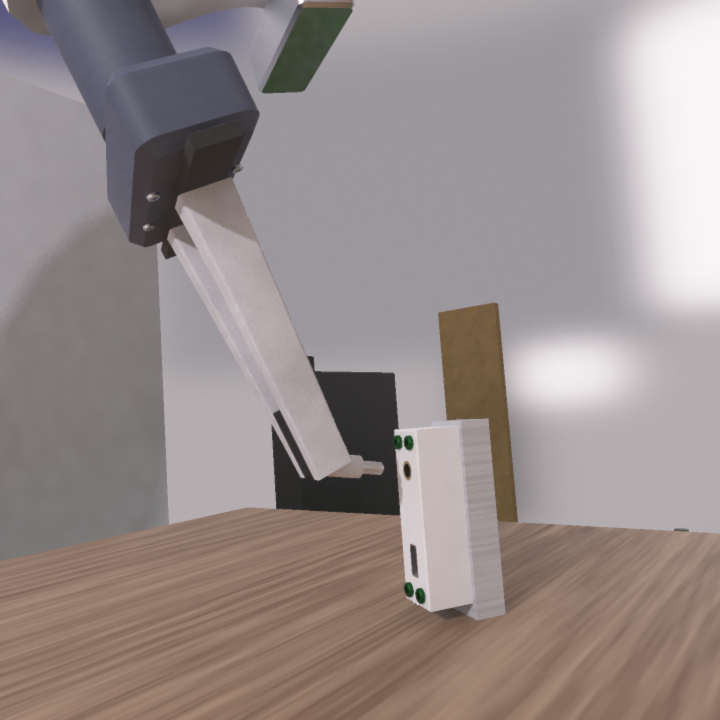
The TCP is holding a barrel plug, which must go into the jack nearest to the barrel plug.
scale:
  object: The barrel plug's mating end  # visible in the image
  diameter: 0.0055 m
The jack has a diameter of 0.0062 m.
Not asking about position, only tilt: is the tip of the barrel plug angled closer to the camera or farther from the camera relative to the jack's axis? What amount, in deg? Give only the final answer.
Farther, 4°

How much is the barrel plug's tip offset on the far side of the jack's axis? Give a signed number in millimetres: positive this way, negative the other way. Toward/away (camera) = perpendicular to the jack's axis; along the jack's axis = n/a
2

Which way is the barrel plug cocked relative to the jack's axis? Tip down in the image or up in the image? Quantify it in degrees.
Down, 9°

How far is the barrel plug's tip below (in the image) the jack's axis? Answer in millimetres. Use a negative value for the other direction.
-2
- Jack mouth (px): [407, 470]
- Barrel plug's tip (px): [381, 468]
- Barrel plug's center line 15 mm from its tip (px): [350, 466]
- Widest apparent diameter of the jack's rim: 14 px
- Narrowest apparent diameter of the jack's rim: 6 px
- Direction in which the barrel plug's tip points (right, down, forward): [0.90, 0.14, 0.41]
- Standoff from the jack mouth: 11 mm
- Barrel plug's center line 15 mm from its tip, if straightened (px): [349, 472]
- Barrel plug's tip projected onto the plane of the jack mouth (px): [404, 466]
